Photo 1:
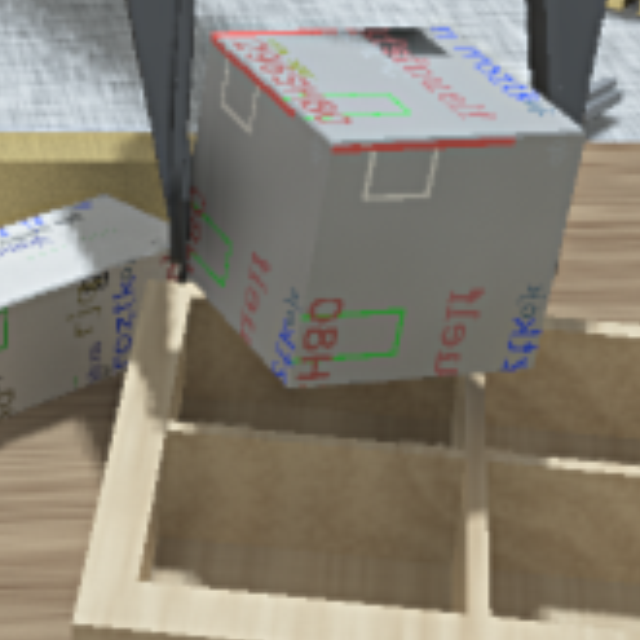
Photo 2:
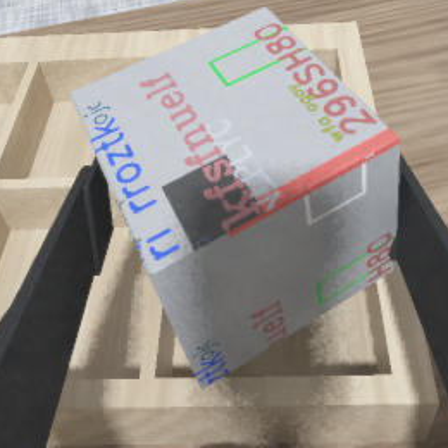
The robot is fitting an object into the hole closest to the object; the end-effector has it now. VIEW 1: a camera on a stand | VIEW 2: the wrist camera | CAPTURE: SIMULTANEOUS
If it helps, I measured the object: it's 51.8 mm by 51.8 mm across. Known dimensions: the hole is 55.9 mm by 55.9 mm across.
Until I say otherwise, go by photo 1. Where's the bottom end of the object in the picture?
(350, 317)
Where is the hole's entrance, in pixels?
(321, 369)
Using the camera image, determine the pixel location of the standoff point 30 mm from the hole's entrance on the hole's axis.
(336, 228)
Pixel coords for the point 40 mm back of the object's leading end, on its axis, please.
(387, 125)
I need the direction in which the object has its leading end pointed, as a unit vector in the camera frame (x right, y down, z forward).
[-0.12, 0.86, 0.50]
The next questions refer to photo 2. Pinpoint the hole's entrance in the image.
(269, 265)
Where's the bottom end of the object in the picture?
(250, 241)
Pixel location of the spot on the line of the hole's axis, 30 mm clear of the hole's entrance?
(264, 200)
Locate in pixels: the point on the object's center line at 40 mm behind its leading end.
(225, 140)
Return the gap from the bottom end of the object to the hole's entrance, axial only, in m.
0.012 m
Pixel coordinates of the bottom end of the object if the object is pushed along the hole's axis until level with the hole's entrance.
(252, 264)
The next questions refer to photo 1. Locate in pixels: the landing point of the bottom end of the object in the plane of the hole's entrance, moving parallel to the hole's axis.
(344, 372)
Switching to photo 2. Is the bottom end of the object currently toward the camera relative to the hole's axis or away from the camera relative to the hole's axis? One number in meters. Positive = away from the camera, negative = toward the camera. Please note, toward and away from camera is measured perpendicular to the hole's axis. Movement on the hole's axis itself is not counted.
0.001
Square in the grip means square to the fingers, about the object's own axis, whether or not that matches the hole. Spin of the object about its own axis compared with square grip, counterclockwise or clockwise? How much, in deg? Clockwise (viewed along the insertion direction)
Counterclockwise, 26 degrees
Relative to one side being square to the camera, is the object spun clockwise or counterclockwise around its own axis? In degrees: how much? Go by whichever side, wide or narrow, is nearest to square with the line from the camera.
Counterclockwise, 16 degrees
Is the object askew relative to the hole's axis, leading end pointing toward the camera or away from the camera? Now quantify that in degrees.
0 degrees
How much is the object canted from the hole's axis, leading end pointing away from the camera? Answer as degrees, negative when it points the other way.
0
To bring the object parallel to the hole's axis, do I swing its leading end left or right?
Left
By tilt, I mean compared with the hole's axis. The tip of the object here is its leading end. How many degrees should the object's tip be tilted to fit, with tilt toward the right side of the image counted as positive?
-4°
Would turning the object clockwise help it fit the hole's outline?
Yes.
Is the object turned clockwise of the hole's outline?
No.
